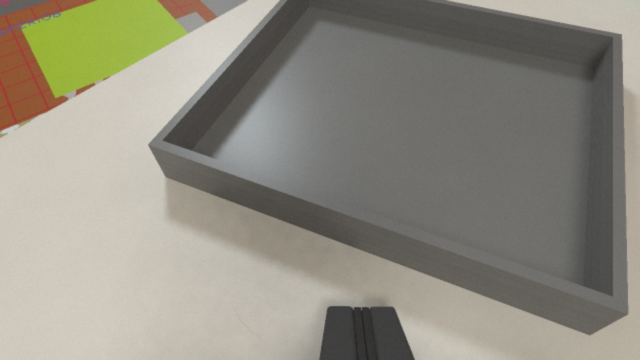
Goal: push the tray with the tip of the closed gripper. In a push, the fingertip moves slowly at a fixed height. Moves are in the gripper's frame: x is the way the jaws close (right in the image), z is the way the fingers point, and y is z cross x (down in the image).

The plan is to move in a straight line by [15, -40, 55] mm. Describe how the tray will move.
It slides along with almost no turn.

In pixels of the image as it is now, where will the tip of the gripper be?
[388, 161]
